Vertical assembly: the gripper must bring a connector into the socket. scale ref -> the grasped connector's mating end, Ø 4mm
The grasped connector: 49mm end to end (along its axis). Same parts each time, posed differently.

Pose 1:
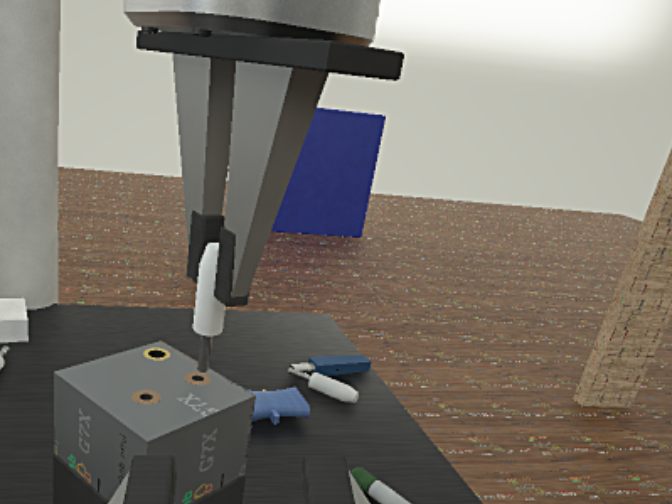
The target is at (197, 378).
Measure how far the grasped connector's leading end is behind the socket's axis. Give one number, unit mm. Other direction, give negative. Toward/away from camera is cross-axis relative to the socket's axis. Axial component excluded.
2

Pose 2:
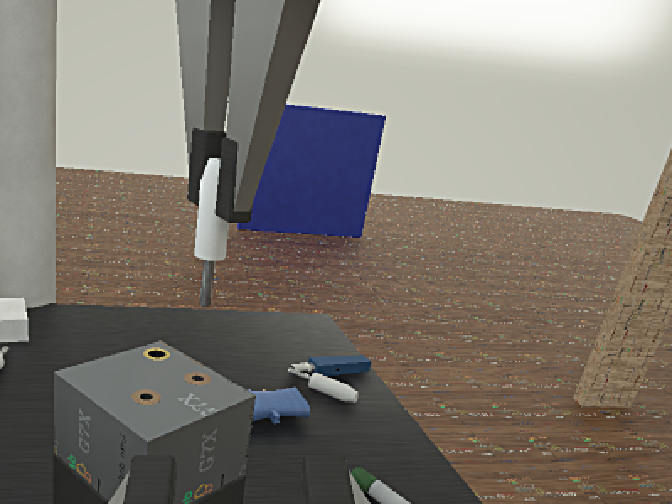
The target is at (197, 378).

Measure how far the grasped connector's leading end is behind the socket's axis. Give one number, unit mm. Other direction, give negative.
0

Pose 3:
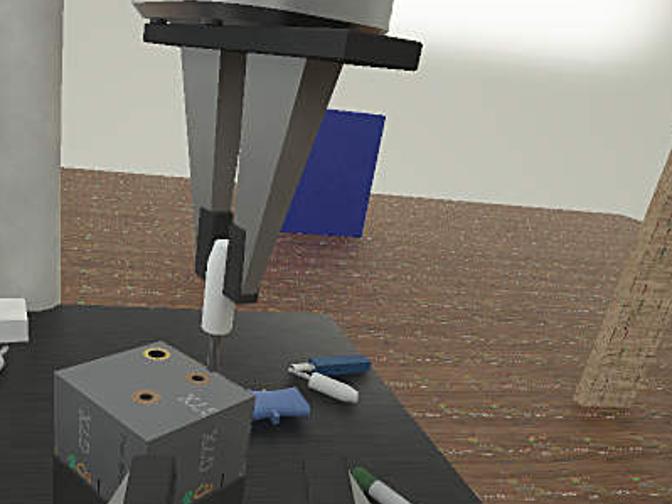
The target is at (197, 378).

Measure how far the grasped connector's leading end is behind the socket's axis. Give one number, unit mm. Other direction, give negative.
-2

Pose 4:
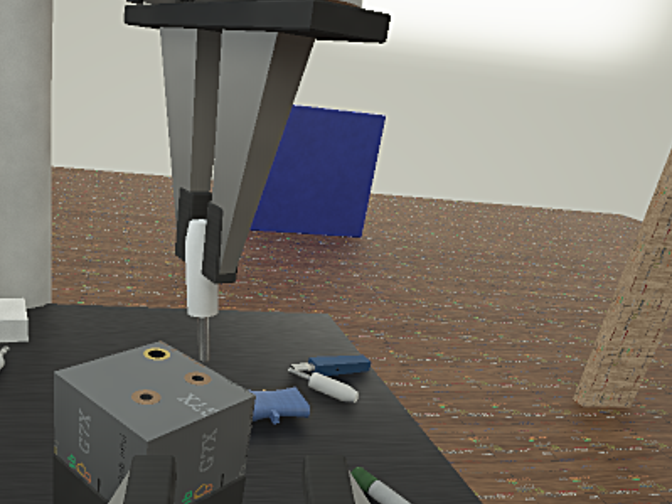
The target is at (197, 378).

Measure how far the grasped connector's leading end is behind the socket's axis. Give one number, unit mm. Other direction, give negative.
-4

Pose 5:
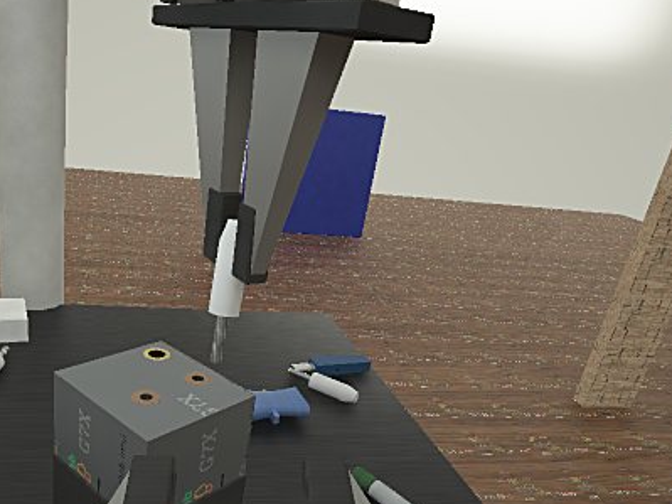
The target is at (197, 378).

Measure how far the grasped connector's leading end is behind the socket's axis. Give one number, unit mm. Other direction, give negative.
-8

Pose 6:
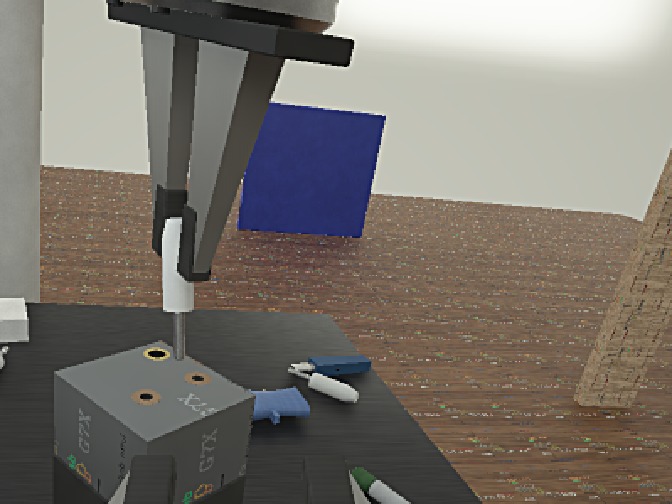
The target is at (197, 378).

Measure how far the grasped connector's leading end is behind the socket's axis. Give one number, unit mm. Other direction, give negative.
-1

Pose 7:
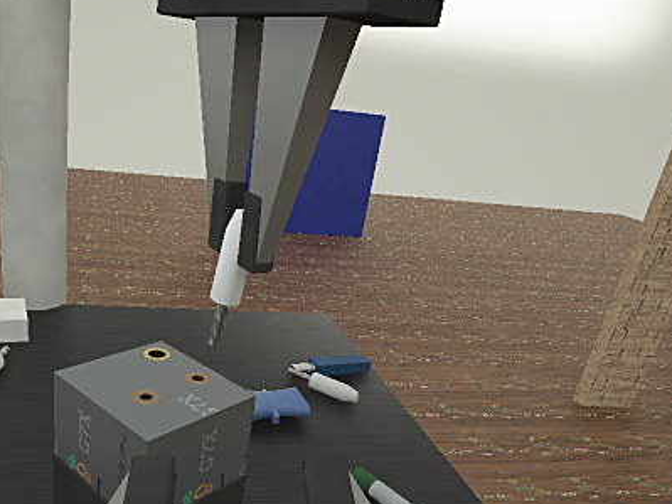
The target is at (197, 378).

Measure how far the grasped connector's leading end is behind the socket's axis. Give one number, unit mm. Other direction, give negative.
-1

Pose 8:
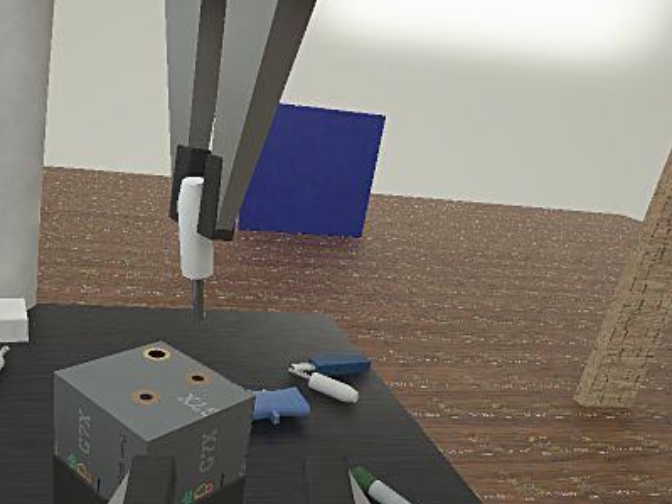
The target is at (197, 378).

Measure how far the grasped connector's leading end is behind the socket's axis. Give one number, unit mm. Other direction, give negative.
-1
